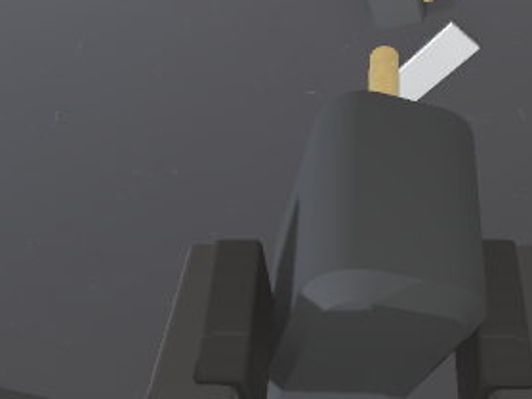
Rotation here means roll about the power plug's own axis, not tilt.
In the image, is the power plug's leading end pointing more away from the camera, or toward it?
away

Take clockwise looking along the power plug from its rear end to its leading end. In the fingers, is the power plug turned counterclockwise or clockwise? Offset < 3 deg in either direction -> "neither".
clockwise
